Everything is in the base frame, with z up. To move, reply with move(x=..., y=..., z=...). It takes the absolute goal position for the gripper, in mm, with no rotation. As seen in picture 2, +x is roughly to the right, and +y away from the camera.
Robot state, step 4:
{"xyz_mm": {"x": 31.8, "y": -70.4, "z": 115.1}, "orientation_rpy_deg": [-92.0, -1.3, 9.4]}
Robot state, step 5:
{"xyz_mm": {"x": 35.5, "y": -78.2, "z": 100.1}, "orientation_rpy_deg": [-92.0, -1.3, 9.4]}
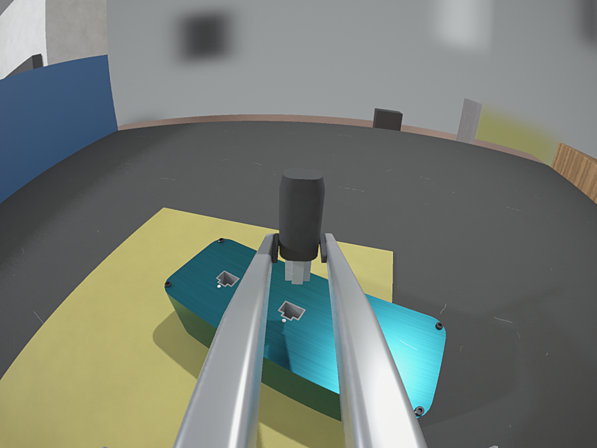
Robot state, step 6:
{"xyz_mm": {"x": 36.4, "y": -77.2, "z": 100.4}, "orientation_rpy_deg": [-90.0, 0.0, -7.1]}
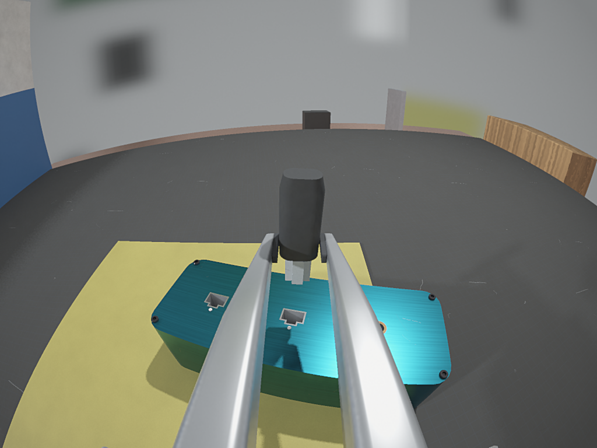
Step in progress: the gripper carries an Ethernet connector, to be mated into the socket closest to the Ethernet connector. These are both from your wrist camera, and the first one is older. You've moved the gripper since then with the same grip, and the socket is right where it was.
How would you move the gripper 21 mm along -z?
move(x=36.4, y=-77.2, z=79.4)
